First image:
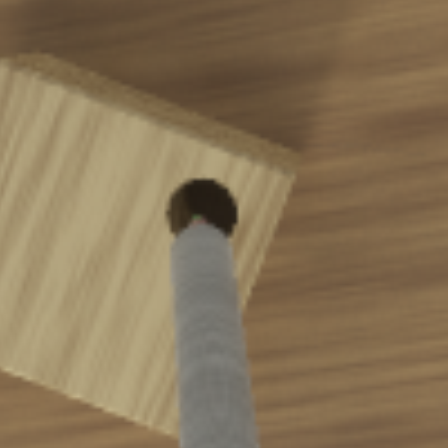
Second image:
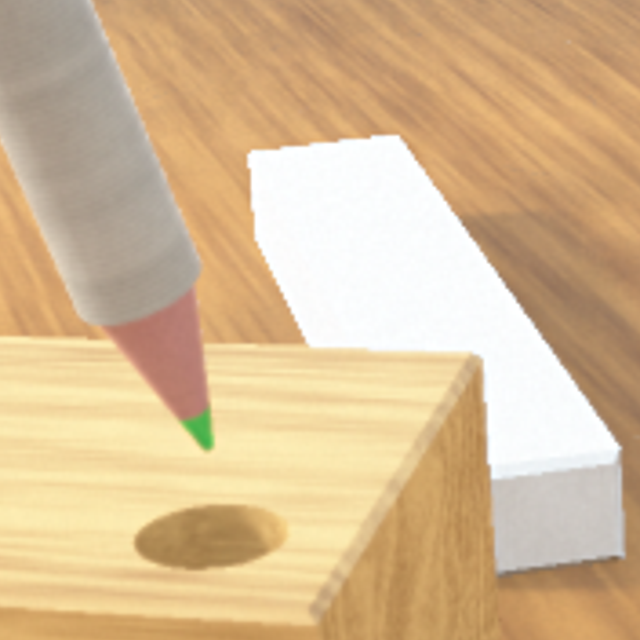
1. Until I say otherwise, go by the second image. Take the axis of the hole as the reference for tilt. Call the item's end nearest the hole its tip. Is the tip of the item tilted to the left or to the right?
The tip is tilted to the right.

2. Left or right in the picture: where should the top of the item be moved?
Right

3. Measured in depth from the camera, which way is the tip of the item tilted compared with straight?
Away from the camera

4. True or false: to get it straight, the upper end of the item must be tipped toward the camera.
False
